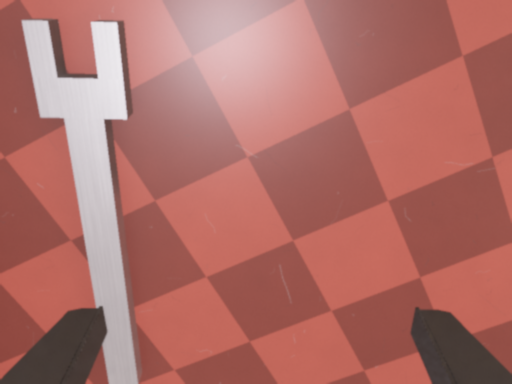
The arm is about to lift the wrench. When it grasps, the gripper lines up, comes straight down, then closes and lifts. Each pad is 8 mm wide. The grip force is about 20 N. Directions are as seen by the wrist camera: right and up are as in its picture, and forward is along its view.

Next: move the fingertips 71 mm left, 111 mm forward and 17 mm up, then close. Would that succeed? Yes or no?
Yes
